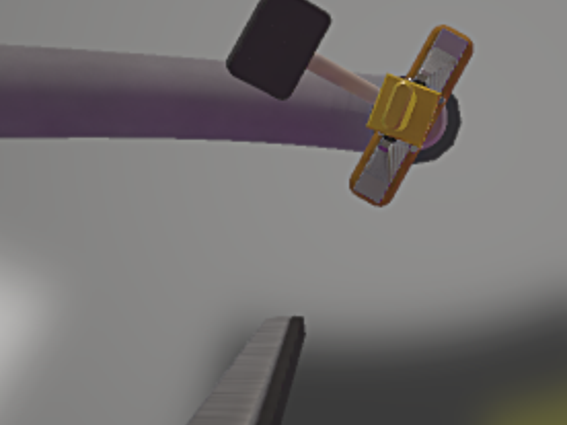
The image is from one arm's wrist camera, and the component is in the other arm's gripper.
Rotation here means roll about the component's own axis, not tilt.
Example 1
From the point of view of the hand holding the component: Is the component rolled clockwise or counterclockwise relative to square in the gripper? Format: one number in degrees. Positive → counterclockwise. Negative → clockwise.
-8
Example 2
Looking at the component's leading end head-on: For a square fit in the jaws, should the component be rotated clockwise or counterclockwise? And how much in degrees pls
Clockwise, 8°
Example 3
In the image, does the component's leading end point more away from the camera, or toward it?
Toward
